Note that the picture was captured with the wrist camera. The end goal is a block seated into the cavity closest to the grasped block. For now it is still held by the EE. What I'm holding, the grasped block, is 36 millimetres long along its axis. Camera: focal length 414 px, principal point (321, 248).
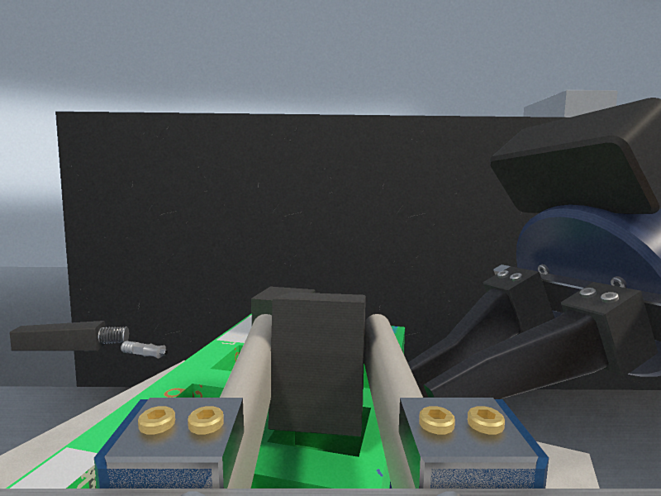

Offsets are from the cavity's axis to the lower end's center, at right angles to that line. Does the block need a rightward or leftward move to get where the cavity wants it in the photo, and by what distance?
Rightward, 1.0 mm
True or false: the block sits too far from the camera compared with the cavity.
False
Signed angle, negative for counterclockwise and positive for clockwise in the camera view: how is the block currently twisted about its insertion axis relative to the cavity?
-6.8°
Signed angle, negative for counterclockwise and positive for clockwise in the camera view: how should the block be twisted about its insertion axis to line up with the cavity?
6.8°
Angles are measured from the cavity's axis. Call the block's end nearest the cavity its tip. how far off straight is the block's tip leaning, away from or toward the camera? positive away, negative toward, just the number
-10.6°
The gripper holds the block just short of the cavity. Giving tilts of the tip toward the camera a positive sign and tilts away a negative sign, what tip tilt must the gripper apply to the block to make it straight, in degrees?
-10.6°
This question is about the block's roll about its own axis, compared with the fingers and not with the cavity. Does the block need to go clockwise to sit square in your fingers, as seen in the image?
No
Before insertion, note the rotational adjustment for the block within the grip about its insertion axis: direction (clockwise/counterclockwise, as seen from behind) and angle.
Counterclockwise, 6.9°
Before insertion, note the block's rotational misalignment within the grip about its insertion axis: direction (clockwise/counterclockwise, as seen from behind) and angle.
Clockwise, 6.9°
